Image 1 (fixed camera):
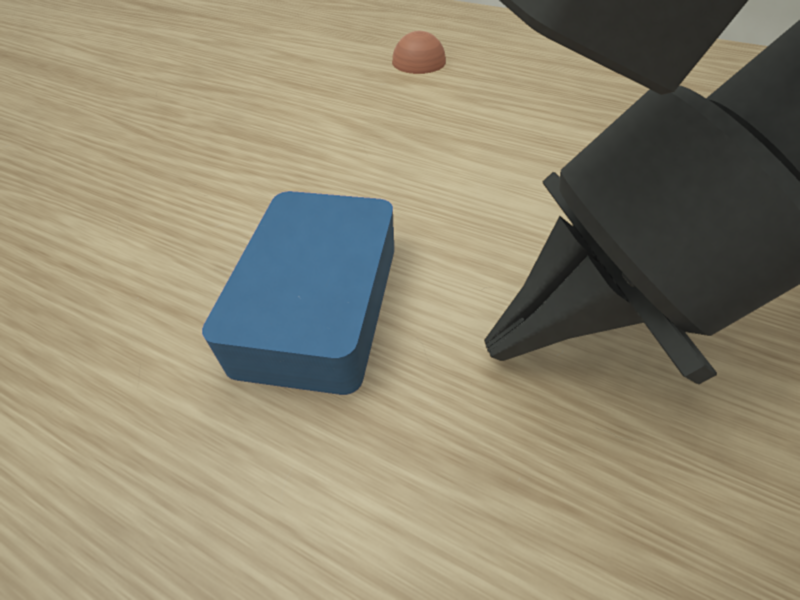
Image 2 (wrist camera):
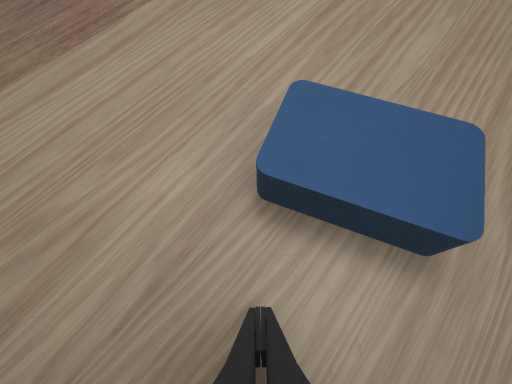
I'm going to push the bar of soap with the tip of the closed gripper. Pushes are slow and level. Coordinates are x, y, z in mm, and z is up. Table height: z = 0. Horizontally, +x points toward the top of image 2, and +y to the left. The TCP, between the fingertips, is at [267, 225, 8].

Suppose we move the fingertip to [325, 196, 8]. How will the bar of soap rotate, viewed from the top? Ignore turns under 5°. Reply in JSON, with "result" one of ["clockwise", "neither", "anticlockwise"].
{"result": "clockwise"}

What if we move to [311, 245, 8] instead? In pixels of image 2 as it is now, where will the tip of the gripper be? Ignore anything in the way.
[215, 205]

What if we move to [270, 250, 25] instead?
[183, 302]
